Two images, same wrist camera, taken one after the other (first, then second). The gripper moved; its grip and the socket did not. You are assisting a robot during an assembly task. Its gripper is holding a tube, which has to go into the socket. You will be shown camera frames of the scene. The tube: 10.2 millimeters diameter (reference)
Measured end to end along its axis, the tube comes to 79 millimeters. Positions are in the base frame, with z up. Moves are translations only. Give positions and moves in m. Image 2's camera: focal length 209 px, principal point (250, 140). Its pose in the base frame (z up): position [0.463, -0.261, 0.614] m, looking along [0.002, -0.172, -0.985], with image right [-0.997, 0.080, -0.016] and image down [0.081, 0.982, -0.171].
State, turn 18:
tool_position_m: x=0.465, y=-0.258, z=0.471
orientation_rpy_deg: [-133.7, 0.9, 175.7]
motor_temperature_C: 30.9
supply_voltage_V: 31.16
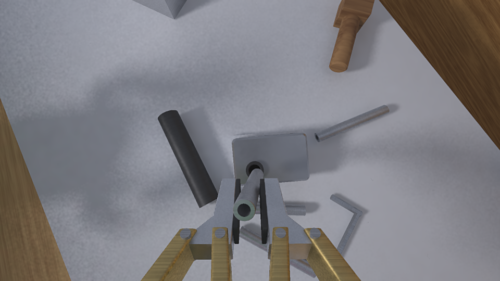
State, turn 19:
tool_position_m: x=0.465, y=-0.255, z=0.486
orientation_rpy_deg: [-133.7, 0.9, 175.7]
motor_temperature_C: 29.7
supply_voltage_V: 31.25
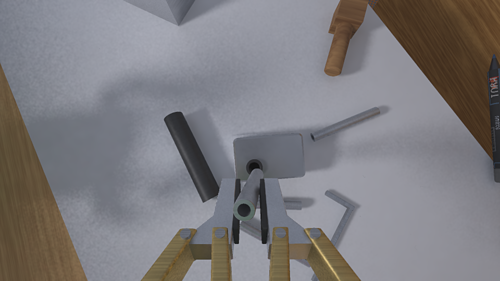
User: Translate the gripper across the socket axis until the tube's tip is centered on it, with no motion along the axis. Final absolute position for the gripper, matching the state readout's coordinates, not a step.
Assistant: x=0.466, y=-0.256, z=0.486
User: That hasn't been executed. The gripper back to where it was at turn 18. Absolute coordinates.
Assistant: x=0.465, y=-0.258, z=0.471
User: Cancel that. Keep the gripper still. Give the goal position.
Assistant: x=0.465, y=-0.255, z=0.486
